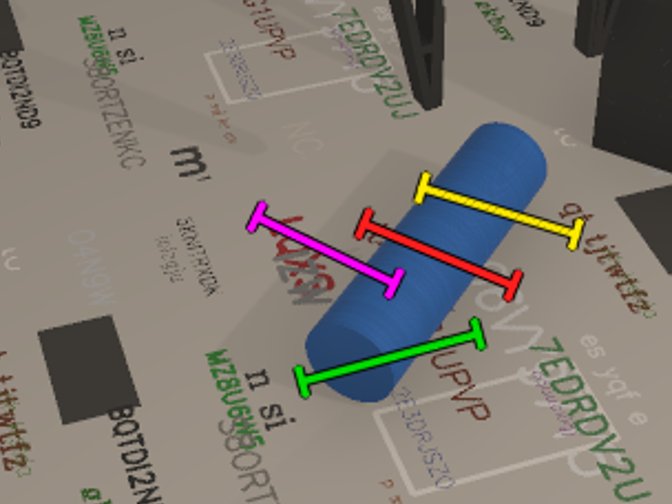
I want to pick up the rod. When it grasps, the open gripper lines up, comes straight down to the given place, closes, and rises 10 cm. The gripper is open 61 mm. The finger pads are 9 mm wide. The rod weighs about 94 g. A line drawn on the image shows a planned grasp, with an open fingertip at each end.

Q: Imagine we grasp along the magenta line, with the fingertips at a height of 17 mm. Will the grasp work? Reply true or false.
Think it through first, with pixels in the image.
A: Open fingertips: [256, 216] and [394, 283]
Way in: a finger hits the rod at [412, 247].
Answer: false
